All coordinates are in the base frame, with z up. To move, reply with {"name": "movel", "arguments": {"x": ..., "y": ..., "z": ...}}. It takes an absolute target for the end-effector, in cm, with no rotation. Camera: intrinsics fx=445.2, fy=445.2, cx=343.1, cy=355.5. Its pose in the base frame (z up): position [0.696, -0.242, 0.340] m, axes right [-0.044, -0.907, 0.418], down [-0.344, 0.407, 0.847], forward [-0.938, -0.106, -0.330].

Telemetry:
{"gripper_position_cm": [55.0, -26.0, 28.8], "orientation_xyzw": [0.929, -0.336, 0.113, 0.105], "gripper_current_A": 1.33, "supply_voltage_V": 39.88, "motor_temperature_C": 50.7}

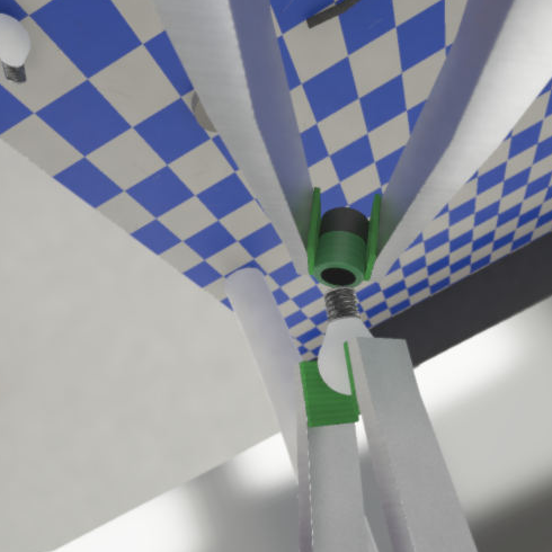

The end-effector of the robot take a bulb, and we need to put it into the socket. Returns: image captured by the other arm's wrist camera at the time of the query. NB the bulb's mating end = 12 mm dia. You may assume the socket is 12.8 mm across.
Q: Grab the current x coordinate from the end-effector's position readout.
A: 55.0

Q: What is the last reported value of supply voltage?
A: 39.88 V
